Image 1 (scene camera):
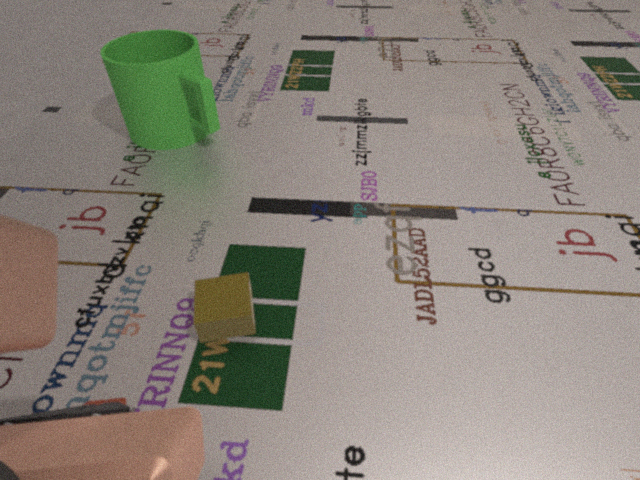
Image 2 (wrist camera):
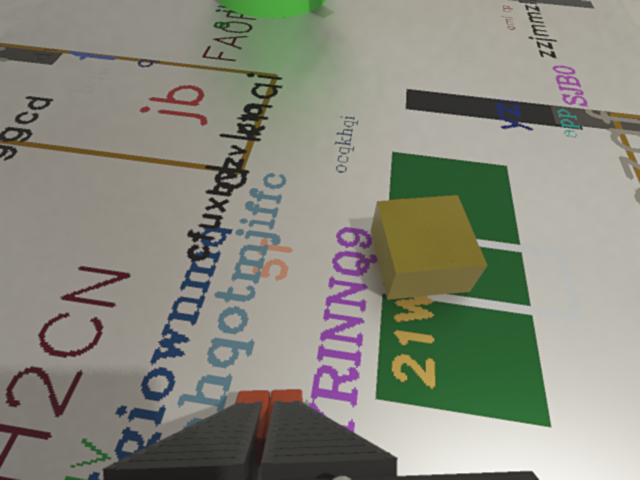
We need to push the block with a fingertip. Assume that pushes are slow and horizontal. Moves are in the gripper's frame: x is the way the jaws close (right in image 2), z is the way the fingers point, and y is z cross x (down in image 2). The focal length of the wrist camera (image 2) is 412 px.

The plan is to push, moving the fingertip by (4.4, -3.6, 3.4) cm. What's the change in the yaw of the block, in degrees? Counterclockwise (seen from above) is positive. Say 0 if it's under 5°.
0
